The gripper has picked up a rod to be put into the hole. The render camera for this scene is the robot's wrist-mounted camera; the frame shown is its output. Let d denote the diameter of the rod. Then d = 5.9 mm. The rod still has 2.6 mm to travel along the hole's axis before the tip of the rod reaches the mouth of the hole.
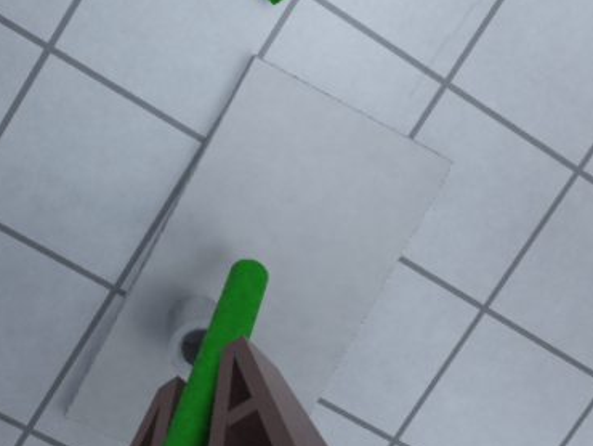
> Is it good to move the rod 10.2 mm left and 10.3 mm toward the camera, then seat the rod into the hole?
No. That move goes the wrong way. Tilt the rod's rear end 21° right and 9° toward the camera, pivoting on its tip. Shift the rod 10.2 mm left and 10.3 mm away from the camera. Then push it straight in.

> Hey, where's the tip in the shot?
(249, 275)

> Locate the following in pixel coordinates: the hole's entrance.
(201, 350)

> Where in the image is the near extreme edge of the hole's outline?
(195, 332)

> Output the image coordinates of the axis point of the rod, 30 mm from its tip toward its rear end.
(202, 407)

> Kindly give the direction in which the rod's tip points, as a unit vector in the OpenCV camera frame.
[0.19, -0.45, 0.87]

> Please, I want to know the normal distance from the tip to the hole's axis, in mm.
14.6 mm
